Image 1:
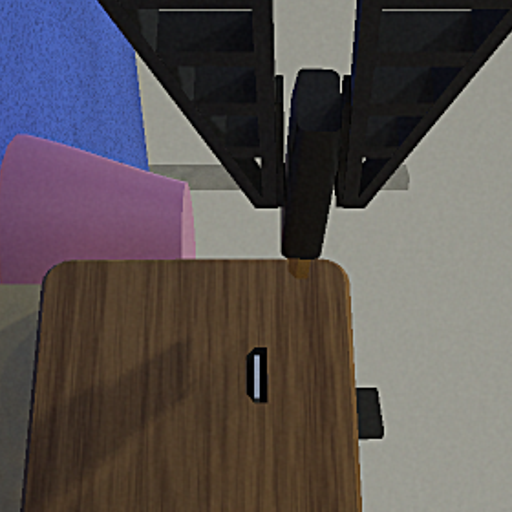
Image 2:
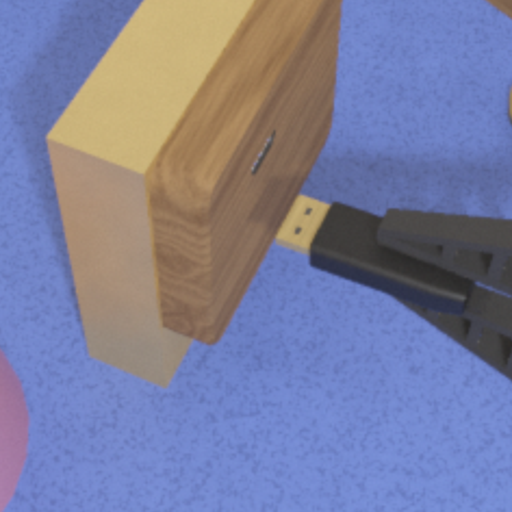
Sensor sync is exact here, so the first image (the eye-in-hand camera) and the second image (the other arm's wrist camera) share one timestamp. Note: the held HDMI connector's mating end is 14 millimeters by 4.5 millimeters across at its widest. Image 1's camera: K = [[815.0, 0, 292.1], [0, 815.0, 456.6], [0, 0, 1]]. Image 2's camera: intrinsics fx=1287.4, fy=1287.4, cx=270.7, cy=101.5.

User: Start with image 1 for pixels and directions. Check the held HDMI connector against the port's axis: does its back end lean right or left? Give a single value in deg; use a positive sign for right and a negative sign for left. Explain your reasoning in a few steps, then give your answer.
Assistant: Leading end at (297,253)
30 mm back along its center line: (309,164)
If it were straight, that would be at (302,164)
The difference has a component of 7.5 px right
At about 5.12 px/mm, that's 7.5 / 5.12 = 1.5 mm
Its back end leans asin(1.5 / 30) = 3° that way, so its leading end points left
=> 3

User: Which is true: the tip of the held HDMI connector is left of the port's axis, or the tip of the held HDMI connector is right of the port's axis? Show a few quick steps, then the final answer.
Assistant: Leading end at (297,253), port at (256,374)
Gap along the axis ≈ 16.4 mm
Pushed straight in, it lands at (295,290)
Its miss has a component of 36.8 px right
Scale that way ≈ 4.11 px/mm
Offset = 36.8 / 4.11 = 9.0 mm
=> right

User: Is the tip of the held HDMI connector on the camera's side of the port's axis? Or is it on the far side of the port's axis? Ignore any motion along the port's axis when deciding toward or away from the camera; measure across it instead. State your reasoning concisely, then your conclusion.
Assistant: Image 1: leading end at (297,253), port at (256,374)
Image 2: leading end at (286,220), port at (263,153)
Let g be the gap along the axis, d the offset away from image 1's camera, and s the offset to the right in image 1
s ≈ 9.0 mm
In image 1 it looks 27.6 mm out along the axis: 0.43 g + 0.9 d - 0.05 s = 27.6
In image 2 it looks 10.7 mm out along the axis: 0.97 g - 0.15 d - 0.19 s = 10.7
Solving: g = 16.4 mm, d = 23.3 mm
=> far side
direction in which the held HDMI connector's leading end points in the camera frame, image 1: [-0.08, 0.34, 0.94]
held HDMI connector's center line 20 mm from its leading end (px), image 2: (364,247)
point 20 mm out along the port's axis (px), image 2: (334,179)
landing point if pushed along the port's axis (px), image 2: (225,197)

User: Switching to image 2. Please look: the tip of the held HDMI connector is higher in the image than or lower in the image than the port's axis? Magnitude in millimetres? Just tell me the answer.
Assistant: 13.7 mm lower
